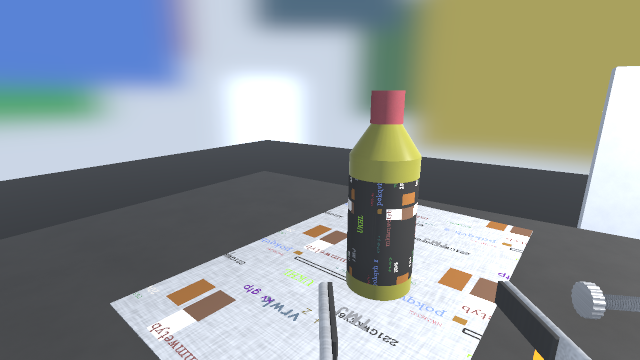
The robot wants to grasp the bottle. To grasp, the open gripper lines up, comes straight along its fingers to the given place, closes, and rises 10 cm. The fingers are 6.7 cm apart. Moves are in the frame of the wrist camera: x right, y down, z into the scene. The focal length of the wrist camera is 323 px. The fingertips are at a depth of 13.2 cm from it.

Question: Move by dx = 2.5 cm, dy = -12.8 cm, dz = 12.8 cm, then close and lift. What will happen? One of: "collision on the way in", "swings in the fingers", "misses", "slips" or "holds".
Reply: misses
